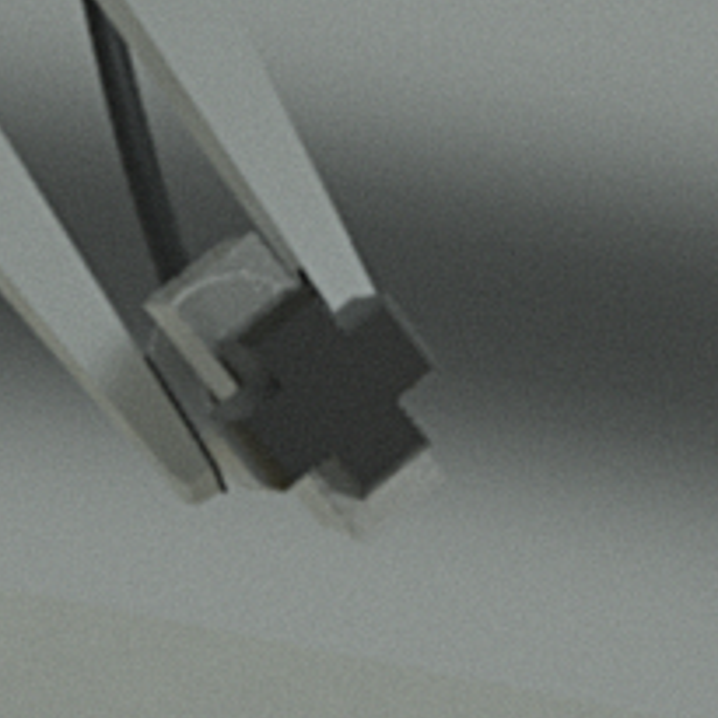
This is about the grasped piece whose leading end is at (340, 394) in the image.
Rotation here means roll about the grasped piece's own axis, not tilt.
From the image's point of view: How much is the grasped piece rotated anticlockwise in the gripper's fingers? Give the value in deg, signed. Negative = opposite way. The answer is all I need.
8.9
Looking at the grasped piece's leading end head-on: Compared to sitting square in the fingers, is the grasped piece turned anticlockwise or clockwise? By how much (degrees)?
8.9° anticlockwise
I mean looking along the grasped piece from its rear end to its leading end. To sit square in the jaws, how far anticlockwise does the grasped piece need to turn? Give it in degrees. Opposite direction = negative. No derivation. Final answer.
8.9
